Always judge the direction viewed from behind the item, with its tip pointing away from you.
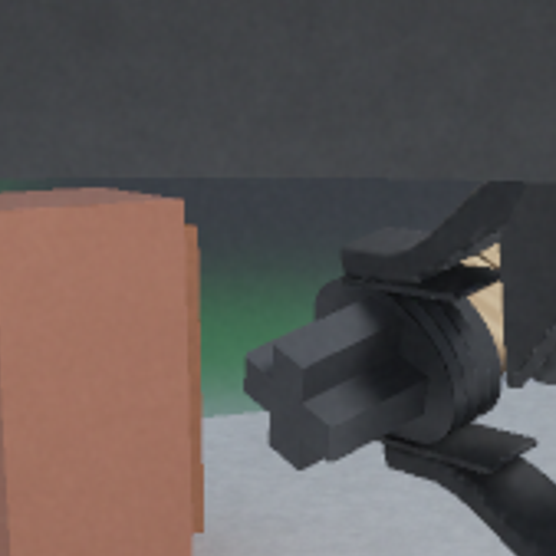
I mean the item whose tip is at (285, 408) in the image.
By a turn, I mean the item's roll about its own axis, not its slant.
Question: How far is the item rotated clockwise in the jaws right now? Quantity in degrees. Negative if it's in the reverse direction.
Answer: -25
